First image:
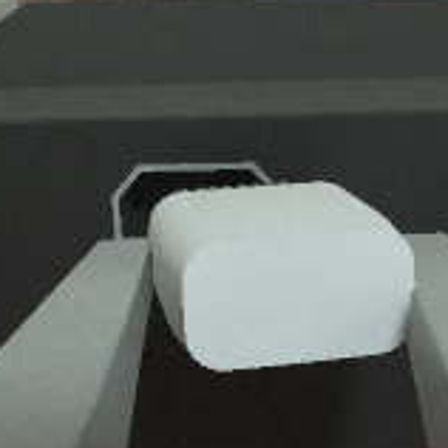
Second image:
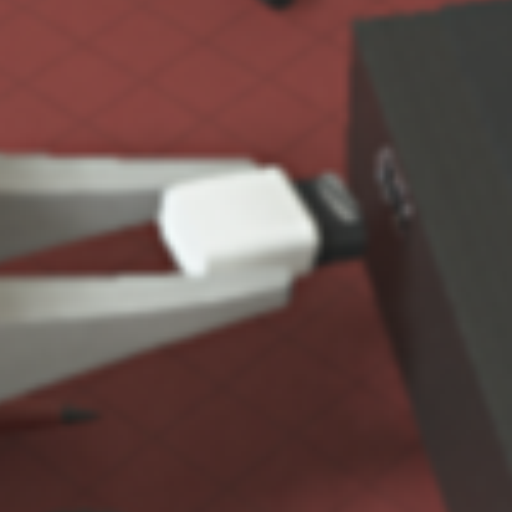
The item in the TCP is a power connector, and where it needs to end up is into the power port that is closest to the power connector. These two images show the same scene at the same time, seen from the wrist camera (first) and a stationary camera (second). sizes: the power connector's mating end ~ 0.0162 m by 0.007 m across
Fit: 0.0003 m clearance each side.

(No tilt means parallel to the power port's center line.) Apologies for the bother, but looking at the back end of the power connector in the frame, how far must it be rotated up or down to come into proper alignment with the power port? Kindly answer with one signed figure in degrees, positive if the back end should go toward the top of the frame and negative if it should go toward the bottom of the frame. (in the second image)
+2°
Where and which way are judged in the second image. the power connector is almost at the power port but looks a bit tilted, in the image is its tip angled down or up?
its tip is angled up.
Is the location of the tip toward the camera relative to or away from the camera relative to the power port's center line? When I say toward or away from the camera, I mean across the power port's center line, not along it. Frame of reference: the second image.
Toward
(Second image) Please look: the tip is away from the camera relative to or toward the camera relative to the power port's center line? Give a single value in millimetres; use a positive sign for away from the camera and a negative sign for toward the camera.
-4
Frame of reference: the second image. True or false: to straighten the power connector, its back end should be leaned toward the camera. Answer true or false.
false
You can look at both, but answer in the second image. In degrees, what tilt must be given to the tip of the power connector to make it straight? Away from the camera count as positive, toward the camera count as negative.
-14°
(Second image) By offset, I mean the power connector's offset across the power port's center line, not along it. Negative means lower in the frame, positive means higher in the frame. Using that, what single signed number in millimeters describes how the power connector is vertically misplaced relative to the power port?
-2 mm
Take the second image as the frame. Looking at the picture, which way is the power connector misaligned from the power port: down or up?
Down
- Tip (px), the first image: [234, 220]
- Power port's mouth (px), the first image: [197, 204]
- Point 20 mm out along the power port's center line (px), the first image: [184, 278]
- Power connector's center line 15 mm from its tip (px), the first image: [264, 255]
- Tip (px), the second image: [346, 211]
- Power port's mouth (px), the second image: [395, 194]
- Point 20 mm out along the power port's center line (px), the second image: [276, 209]
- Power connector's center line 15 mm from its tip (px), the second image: [263, 225]
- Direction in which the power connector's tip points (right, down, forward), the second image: [0.92, -0.14, 0.37]
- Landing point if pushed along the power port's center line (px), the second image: [401, 204]
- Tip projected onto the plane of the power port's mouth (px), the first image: [236, 190]
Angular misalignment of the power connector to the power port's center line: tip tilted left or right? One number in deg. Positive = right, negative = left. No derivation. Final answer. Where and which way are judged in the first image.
-10
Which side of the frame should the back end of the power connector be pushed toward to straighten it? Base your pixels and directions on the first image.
Left
